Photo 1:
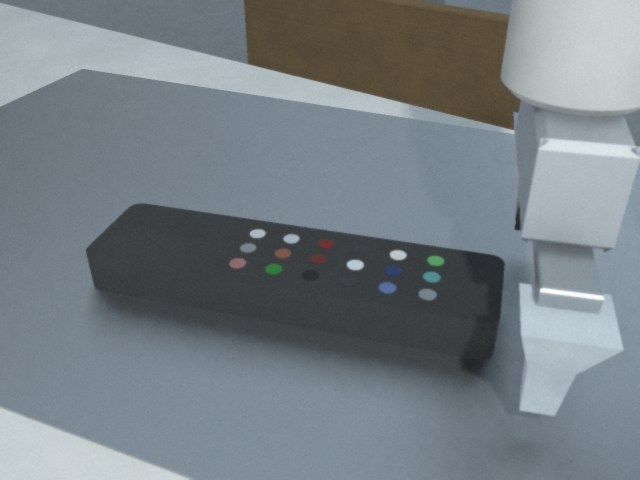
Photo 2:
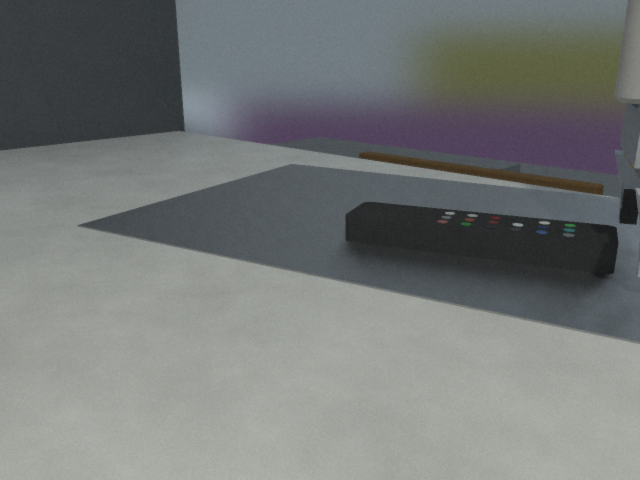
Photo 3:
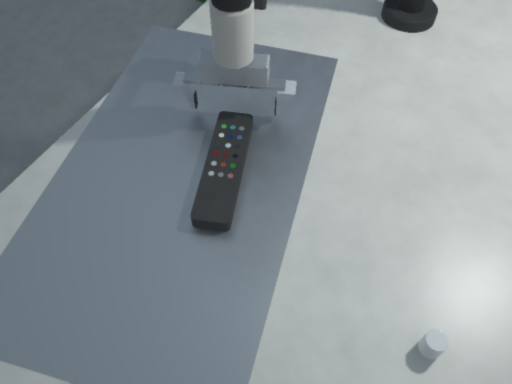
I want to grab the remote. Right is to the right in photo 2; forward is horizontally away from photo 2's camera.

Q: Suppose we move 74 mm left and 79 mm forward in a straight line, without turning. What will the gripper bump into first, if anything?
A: The remote
